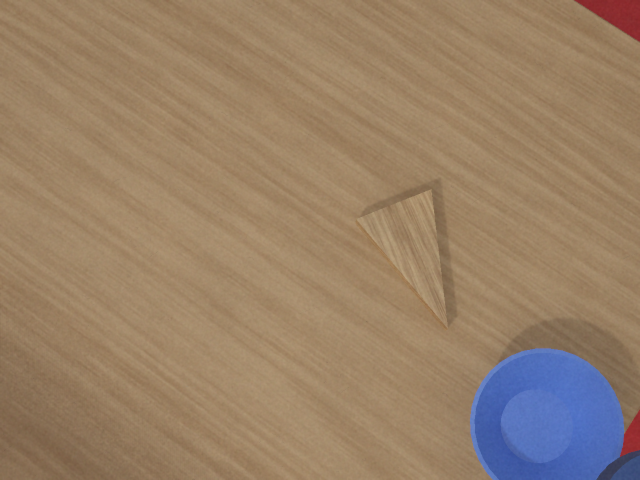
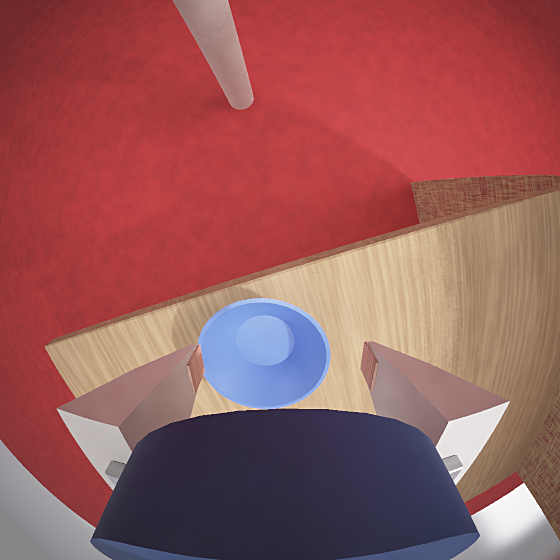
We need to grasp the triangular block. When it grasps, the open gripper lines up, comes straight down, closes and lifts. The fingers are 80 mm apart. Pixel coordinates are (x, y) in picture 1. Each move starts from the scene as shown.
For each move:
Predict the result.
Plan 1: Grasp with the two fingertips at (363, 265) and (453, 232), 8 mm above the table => It's held firmly, and lifts cleanly.
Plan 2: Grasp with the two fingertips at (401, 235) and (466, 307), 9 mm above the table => A finger hits the triangular block on the way in.
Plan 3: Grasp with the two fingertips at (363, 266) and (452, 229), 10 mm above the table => It's held firmly, and lifts cleanly.
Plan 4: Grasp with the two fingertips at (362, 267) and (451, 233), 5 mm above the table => It's held firmly, and lifts cleanly.
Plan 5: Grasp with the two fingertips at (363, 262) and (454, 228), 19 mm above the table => The fingers miss it, and close on air.
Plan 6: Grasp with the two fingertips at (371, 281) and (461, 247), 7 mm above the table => It's held firmly, and lifts cleanly.
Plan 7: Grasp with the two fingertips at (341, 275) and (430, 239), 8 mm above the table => A finger hits the triangular block on the way in.
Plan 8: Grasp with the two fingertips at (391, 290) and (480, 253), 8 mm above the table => It's held firmly, and lifts cleanly.
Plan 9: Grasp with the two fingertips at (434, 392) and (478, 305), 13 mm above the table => The fingers miss it, and close on air.
